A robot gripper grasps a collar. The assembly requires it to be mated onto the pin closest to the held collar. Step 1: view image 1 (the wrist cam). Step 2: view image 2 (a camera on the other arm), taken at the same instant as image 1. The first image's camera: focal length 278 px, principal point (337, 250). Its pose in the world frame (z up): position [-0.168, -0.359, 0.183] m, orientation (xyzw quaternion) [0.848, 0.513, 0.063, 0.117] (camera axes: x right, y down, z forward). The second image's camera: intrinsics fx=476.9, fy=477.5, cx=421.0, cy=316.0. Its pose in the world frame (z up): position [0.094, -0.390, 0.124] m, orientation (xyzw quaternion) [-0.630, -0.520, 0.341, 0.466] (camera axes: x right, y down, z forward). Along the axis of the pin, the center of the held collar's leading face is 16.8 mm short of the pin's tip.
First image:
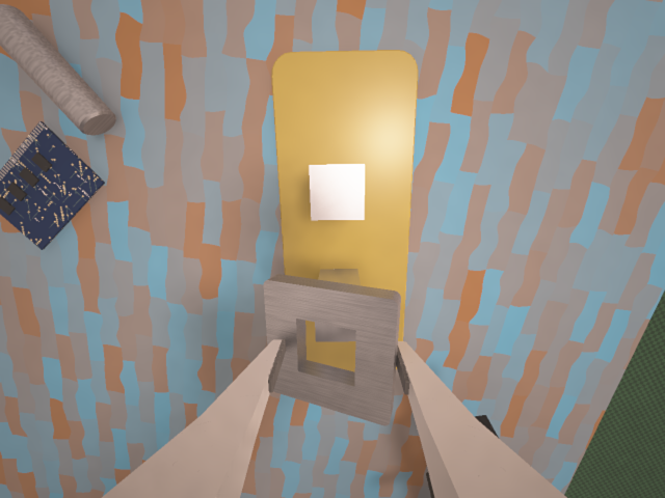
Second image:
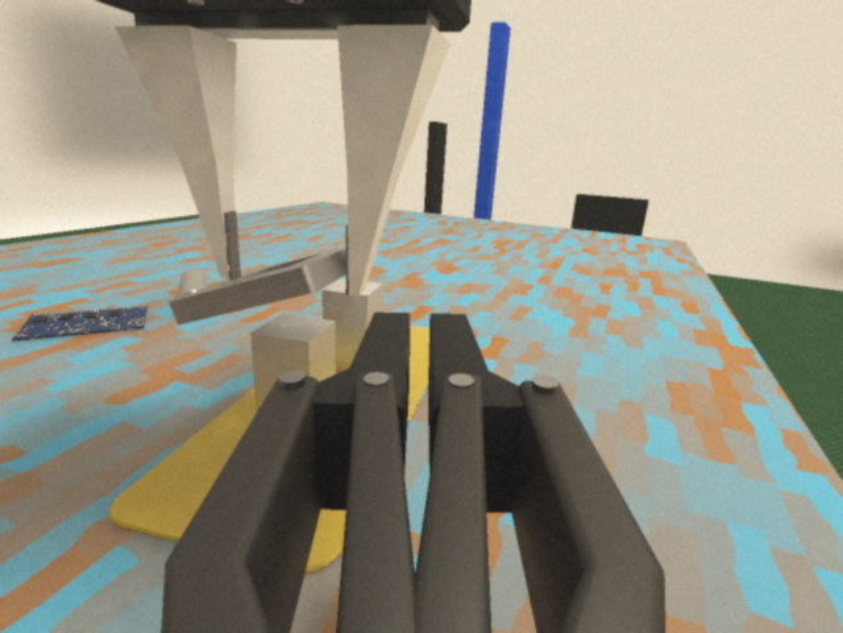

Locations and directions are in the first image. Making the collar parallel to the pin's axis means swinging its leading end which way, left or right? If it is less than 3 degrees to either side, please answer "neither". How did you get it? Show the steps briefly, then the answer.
Leading end at (332, 341)
10 mm back along its center line: (324, 353)
If it were straight, that would be at (331, 354)
The difference has a component of 7.5 px left
At about 2.25 px/mm, that's 7.5 / 2.25 = 3.3 mm
Its back end leans asin(3.3 / 10) = 19° that way, so its leading end points right
So: Left
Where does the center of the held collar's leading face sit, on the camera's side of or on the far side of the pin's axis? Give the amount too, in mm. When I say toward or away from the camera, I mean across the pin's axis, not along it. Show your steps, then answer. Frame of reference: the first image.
The first image: leading end at (332, 341), pin at (338, 320)
The second image: leading end at (285, 288), pin at (294, 326)
Let g be the gap along the axis, d the offset away from the first image's camera, and s the offset to the right in the first image
s ≈ -2.8 mm
In the first image it looks 9.6 mm out along the axis: 0.49 g + 0.87 d + 0.02 s = 9.6
In the second image it looks 15.8 mm out along the axis: 0.93 g - 0.3 d - 0.18 s = 15.8
Solving: g = 16.9 mm, d = 1.6 mm
So: Far side, 1.6 mm
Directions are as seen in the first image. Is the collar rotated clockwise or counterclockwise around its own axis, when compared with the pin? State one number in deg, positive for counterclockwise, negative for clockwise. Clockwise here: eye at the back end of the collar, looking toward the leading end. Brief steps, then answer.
Across its leading end, its midline runs from (277, 328) to (397, 355)
Matched to the pin, that would run from (277, 330) to (397, 354)
So it's rolled about 1° clockwise
So: -1
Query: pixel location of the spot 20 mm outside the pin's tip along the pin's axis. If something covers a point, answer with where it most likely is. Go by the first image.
(338, 342)
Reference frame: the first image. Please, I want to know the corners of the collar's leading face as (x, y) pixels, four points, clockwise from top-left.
(274, 273), (401, 291), (392, 411), (279, 379)
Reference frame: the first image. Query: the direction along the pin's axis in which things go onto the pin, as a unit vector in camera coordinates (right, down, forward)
[0.01, -0.26, 0.96]
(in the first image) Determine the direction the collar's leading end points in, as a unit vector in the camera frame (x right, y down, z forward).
[0.35, -0.24, 0.91]
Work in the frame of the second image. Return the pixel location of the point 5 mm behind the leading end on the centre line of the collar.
(281, 277)
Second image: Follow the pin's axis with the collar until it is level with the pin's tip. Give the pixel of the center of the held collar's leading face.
(286, 326)
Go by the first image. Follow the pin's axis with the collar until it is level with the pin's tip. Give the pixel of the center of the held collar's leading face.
(333, 323)
